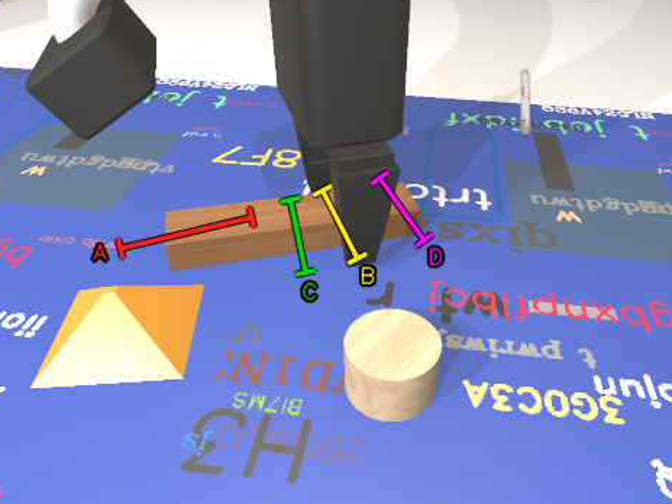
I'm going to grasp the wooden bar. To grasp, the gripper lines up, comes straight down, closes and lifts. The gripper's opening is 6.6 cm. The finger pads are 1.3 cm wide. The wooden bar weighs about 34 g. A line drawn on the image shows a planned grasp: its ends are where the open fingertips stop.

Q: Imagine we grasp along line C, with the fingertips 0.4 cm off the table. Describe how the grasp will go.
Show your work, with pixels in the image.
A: Open fingertips: [290, 199] and [305, 272]
Way in: clear.
The fingers overlap it by 1.2 cm from their tips.
Width at the pads: 2.9 cm
Once gripped, the pads press on it head-on.
Weight: about 34 g
Center of mass: [296, 223], 0.0 cm horizontally from the middle of where it's gripped
The pads can hold that.
Answer: It's held firmly, and lifts cleanly.
